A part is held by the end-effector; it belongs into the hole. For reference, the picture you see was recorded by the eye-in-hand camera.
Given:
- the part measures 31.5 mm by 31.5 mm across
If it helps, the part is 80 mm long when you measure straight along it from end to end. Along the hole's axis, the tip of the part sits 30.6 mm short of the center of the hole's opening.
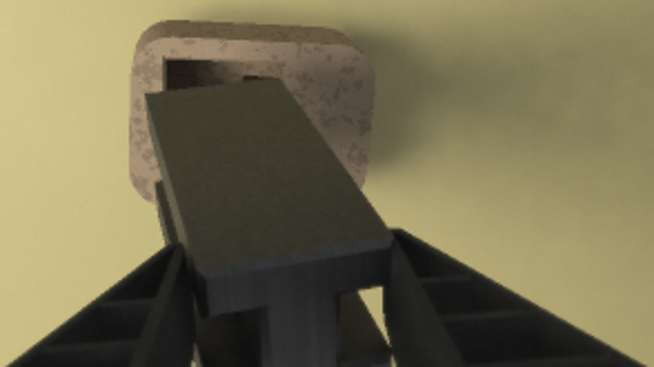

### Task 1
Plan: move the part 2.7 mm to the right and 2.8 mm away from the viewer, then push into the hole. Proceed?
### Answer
Not yet. Tilt the part's back end 6° to the left and 6° toward the viewer, pivoting on its tip. Roll it 7° clockwise, as seen from its back end. Then make that move, and push it straight in.
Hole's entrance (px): (223, 118)
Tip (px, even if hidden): (216, 145)
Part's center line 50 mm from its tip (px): (262, 248)
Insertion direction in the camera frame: [-0.16, -0.30, 0.94]
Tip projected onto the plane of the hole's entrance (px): (211, 110)
